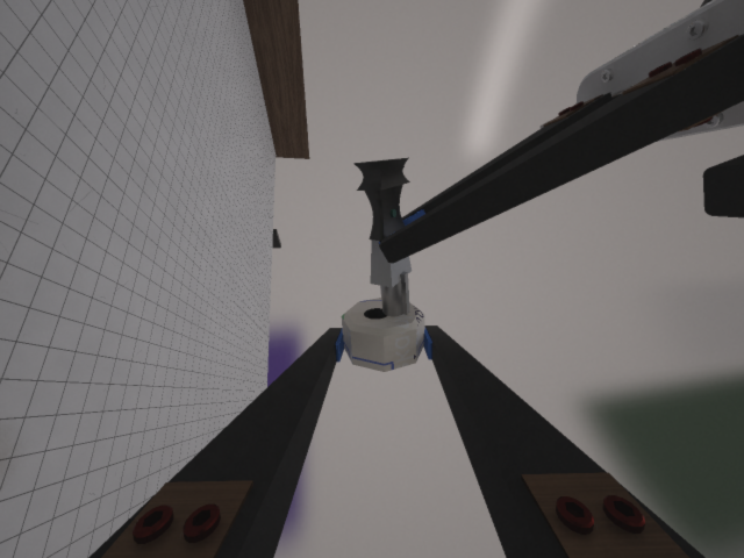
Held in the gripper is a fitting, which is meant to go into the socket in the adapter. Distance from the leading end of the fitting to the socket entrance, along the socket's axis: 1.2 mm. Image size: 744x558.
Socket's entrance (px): (376, 313)
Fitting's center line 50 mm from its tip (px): (386, 207)
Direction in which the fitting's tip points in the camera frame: [0.09, 0.91, 0.40]
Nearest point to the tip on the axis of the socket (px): (376, 311)
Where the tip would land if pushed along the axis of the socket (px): (394, 312)

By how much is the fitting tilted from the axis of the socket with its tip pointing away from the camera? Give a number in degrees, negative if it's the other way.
6

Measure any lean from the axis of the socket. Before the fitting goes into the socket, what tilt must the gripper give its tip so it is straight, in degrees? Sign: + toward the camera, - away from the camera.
+6°

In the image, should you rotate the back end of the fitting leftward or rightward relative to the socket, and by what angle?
Rightward, 4°

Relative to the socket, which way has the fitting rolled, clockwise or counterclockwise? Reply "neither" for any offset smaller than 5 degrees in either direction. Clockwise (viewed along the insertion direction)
Clockwise
